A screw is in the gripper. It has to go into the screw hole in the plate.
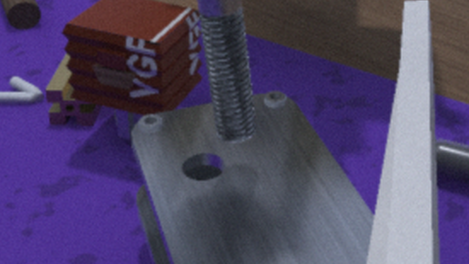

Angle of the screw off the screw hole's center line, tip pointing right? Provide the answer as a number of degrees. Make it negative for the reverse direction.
+6.6
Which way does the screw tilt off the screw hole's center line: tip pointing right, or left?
Right
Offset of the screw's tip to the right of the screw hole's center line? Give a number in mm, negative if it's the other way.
+8
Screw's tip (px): [236, 131]
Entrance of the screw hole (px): [203, 166]
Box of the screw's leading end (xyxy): [217, 120, 256, 143]
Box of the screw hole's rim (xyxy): [181, 153, 224, 180]
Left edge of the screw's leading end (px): [217, 134]
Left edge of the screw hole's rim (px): [181, 167]
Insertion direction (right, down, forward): [-0.10, 0.89, 0.45]
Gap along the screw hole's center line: 11 mm
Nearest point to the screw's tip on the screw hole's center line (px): [203, 130]
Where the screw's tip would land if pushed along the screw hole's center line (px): [236, 167]
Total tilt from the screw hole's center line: 6.8°
